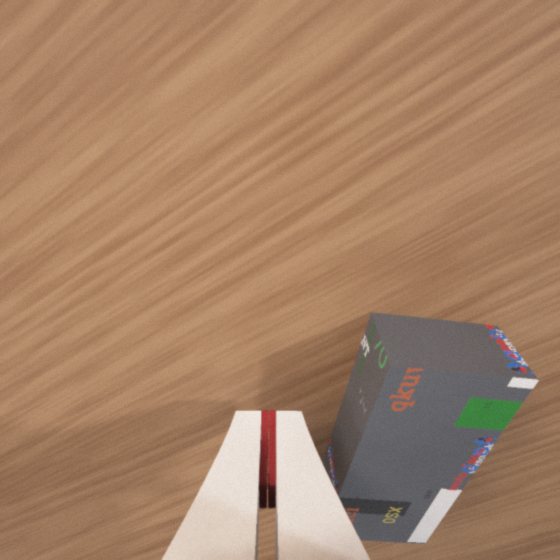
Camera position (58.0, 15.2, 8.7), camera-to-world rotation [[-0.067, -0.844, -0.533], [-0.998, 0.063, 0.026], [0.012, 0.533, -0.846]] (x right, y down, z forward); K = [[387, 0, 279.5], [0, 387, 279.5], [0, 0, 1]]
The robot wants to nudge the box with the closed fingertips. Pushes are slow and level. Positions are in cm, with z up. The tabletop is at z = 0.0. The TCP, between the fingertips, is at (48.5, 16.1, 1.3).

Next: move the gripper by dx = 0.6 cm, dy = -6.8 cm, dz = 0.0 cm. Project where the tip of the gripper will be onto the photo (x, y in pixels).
(511, 395)

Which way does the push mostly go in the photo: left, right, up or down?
right

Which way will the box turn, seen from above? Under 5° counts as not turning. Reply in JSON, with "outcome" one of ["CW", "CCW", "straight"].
{"outcome": "CW"}

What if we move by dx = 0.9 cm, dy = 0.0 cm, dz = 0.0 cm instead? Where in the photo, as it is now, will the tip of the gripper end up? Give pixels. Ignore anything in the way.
(265, 400)
